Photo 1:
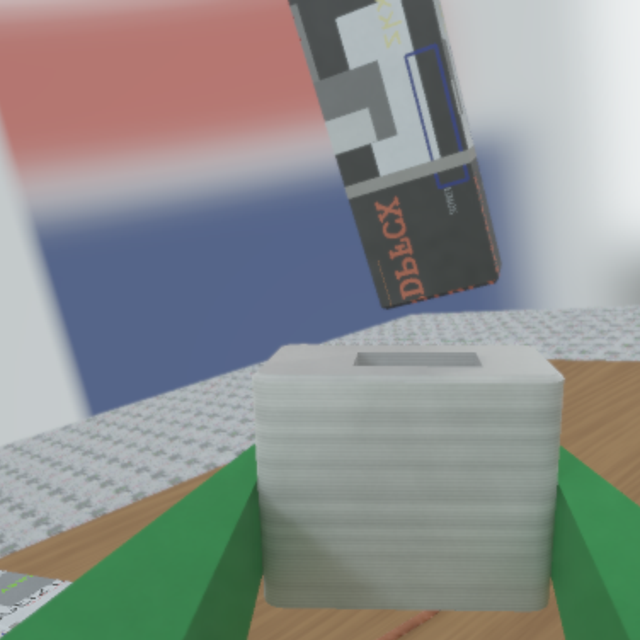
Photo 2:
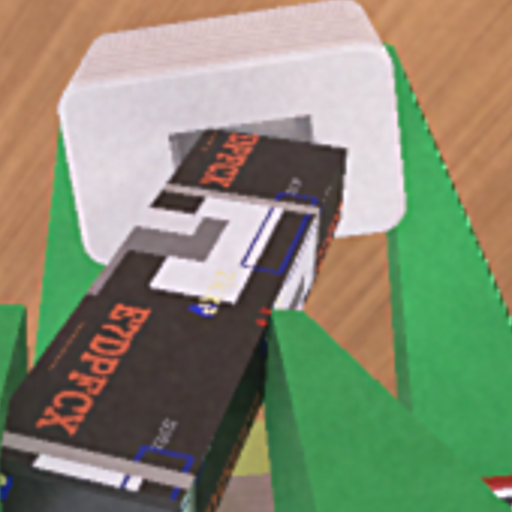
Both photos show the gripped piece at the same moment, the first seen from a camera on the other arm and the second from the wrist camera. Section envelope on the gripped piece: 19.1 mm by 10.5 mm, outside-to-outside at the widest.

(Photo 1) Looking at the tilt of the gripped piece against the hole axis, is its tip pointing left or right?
right
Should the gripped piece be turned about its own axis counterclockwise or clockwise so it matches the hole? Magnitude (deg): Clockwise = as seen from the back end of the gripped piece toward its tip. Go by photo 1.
counterclockwise, 11°
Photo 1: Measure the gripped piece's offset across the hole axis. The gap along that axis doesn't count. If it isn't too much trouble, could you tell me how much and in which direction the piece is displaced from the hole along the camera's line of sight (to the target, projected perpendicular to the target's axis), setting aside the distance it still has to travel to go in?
2.0 mm away from the camera
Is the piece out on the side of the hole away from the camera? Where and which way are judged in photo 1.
Yes
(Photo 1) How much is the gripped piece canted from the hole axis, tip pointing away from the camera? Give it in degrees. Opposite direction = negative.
+7
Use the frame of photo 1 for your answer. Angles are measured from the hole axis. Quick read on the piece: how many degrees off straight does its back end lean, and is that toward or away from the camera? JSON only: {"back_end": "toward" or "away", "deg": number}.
{"back_end": "toward", "deg": 7}
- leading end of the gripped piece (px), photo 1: (443,289)
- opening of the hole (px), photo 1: (417,359)
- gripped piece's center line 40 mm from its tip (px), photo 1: (372,23)
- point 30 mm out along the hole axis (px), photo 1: (418,167)
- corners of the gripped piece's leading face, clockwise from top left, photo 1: (397,294), (498,269), (495,283), (387,309)
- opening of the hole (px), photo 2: (244,164)
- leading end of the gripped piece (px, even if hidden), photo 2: (274,171)
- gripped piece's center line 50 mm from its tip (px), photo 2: (156,380)
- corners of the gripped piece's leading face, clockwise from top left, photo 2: (212,130), (343,149), (337,211), (210,191)
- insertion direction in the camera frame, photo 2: [0.09, -0.35, 0.93]
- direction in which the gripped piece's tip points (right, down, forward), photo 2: [0.34, -0.47, 0.81]
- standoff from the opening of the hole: 11.2 mm
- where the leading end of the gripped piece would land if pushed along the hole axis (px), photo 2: (272,148)
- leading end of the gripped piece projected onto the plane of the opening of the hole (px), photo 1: (442,356)
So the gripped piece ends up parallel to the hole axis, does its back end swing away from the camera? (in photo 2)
no
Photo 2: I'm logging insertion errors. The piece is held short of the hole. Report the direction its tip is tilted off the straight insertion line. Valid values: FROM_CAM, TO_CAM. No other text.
TO_CAM
